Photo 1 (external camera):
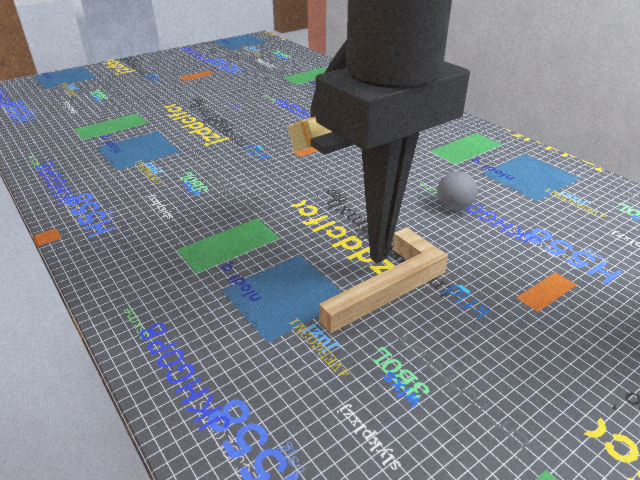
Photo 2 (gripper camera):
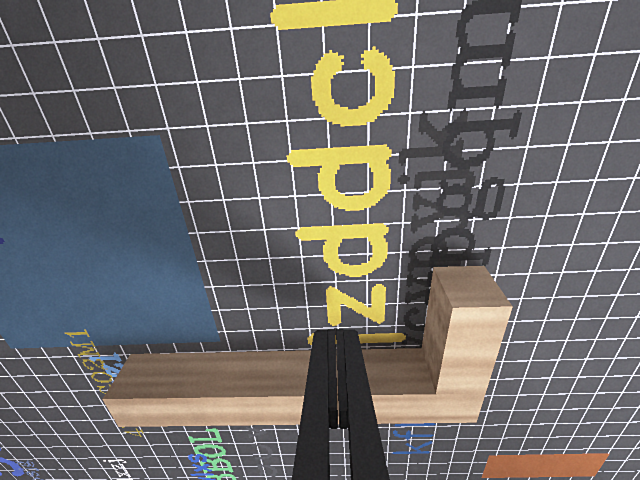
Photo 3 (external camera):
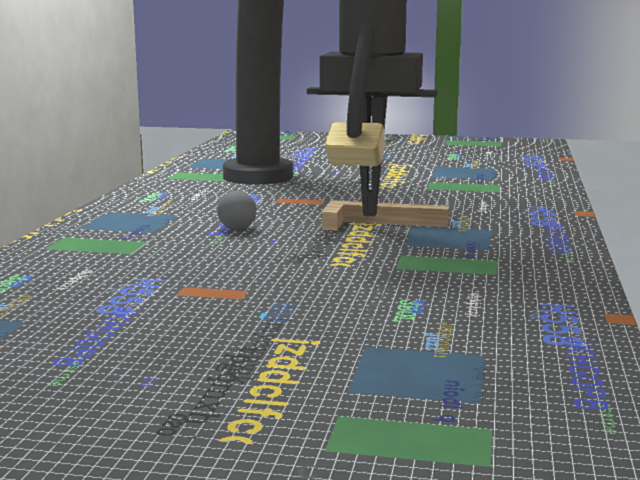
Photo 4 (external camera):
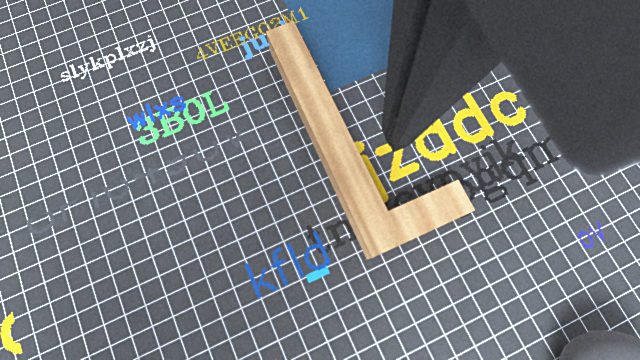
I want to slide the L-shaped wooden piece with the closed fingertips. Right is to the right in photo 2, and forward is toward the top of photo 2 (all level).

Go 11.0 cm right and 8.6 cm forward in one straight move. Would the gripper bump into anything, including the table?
Yes
